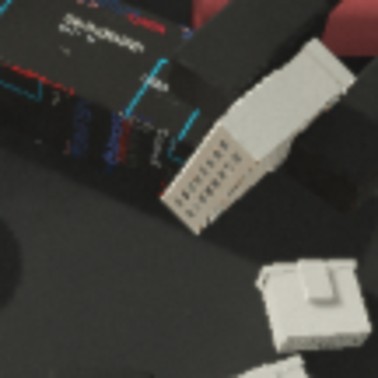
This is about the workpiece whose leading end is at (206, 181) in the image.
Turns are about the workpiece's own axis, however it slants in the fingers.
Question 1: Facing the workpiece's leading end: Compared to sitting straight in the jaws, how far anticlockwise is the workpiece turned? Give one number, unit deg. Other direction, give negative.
-15
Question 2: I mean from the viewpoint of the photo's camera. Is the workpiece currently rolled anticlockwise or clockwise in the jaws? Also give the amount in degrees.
15° clockwise
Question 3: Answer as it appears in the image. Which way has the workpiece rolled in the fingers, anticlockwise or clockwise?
clockwise
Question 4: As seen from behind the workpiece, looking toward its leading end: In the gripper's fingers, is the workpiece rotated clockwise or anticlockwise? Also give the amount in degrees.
15° anticlockwise
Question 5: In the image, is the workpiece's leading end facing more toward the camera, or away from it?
toward
